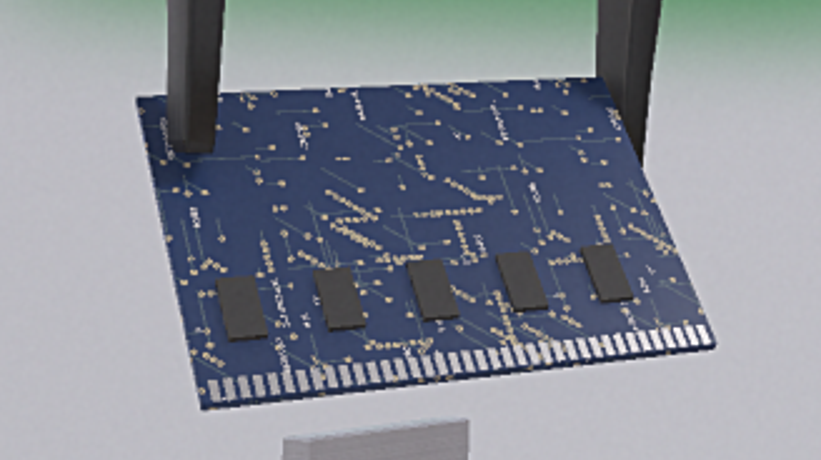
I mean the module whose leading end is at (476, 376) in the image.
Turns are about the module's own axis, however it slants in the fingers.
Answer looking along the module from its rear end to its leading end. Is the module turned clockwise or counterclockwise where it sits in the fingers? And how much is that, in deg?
10° clockwise
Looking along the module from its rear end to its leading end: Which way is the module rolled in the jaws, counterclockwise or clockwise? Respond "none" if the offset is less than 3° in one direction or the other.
clockwise
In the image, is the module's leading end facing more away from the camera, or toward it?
toward
